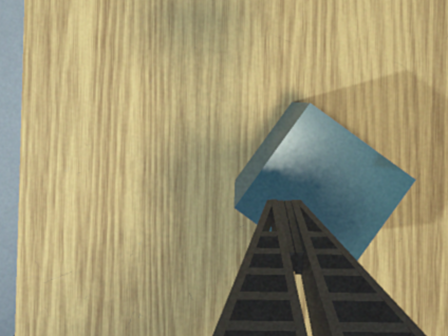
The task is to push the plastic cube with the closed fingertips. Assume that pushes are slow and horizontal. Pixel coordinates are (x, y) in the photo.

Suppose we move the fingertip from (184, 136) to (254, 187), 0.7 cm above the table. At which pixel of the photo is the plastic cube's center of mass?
(311, 179)

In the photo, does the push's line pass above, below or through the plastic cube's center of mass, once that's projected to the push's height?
Below it

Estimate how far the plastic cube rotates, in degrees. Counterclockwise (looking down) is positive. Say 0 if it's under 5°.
38
